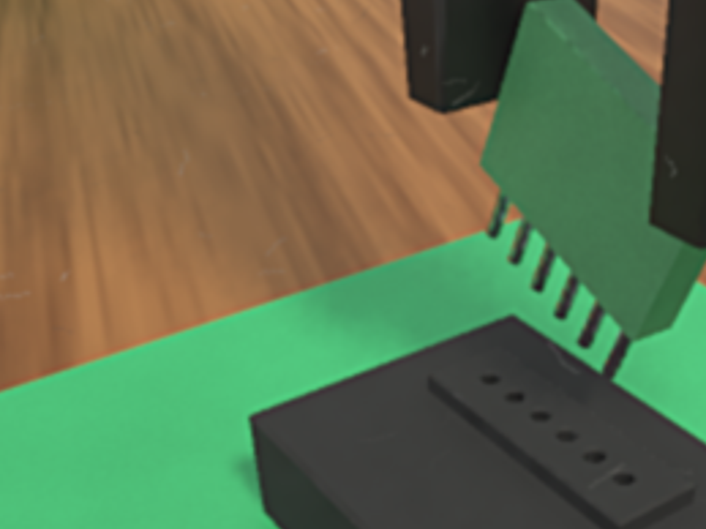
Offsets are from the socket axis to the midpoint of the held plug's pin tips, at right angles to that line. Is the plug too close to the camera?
No.

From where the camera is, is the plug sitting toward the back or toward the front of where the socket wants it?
back

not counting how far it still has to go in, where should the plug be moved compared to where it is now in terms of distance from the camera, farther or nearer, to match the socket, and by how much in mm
nearer, 13.6 mm

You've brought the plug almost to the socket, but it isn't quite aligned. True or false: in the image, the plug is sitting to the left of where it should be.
True

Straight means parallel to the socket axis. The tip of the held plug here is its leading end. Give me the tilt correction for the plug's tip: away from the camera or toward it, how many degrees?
Toward the camera, 14°

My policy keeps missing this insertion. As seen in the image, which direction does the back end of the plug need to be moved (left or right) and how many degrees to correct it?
Left, 15 degrees

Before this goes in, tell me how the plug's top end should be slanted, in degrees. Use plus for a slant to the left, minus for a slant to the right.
+15°
